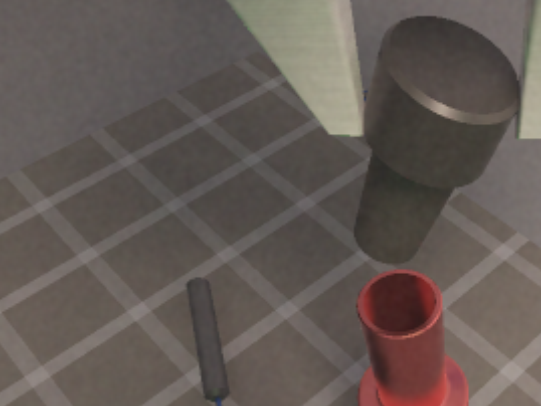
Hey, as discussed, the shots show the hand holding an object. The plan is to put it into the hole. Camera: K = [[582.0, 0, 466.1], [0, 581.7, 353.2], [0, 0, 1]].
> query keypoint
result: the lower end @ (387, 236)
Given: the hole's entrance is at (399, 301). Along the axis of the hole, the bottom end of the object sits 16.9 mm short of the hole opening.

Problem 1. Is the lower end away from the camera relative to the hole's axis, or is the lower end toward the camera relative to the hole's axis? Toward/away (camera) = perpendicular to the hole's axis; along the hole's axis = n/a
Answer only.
away
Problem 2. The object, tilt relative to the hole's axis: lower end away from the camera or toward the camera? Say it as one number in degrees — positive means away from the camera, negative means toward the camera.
6
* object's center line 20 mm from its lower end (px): (413, 170)
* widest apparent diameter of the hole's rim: 73 px
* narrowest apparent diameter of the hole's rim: 58 px
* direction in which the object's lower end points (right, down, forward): [-0.36, 0.45, 0.82]
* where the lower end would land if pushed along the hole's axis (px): (394, 286)
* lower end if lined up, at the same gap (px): (392, 253)
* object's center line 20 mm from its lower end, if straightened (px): (375, 161)
